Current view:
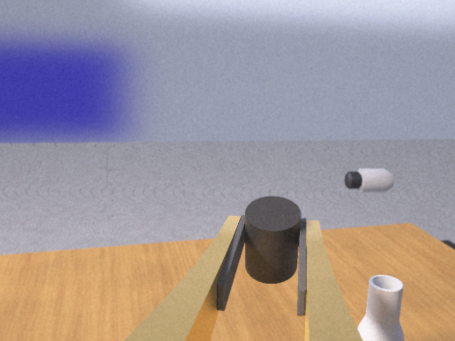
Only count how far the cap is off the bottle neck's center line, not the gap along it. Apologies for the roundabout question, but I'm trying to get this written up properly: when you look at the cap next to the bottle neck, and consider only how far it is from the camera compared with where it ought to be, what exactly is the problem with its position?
It's too close to the camera
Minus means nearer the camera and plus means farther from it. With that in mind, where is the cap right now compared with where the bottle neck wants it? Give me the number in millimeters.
-10 mm
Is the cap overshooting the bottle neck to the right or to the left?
left
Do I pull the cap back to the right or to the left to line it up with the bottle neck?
right
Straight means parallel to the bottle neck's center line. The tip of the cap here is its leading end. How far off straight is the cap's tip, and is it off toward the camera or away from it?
18.4°, away from the camera
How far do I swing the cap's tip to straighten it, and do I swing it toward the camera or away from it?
18.4°, toward the camera
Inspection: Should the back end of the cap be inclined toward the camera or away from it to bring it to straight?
The back end should be inclined 18.4° away from the camera.
